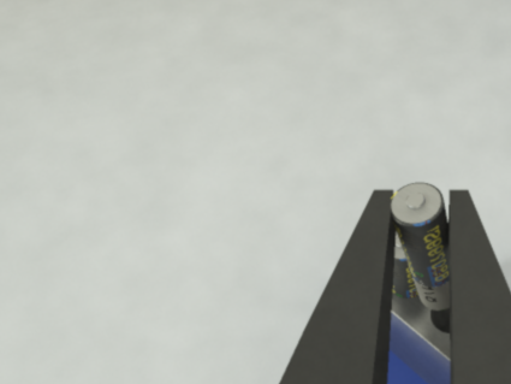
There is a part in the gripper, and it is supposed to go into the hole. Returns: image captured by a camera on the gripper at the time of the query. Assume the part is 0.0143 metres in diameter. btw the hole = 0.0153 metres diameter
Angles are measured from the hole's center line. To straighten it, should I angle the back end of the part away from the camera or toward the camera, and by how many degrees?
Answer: Away from the camera, 2 degrees

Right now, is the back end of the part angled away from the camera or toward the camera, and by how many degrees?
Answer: Toward the camera, 2 degrees
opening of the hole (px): [450, 314]
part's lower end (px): [439, 291]
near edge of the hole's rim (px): [451, 333]
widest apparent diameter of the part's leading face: 41 px
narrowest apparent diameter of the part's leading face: 37 px
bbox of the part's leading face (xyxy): [419, 273, 460, 310]
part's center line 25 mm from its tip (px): [429, 253]
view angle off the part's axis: 28 degrees
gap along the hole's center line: 16.3 mm
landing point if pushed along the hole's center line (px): [441, 313]
